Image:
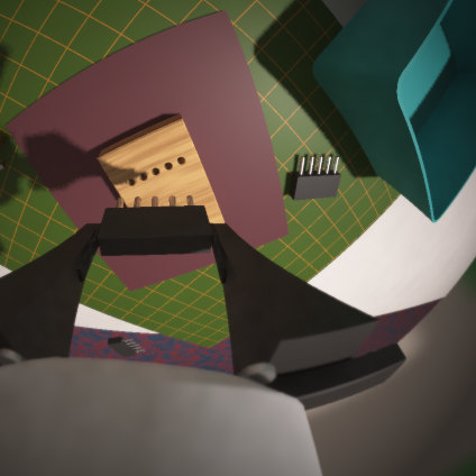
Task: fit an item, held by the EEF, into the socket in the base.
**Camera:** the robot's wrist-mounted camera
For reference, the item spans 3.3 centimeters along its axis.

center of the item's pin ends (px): (155, 198)
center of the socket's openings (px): (155, 171)
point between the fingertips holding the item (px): (155, 227)
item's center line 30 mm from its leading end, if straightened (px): (155, 240)
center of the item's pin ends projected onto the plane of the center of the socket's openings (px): (154, 171)
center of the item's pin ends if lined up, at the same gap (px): (155, 199)
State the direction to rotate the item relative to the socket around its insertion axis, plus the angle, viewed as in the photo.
counterclockwise, 24°
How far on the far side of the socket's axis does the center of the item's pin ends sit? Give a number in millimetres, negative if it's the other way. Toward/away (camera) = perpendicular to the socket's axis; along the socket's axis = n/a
-0.3
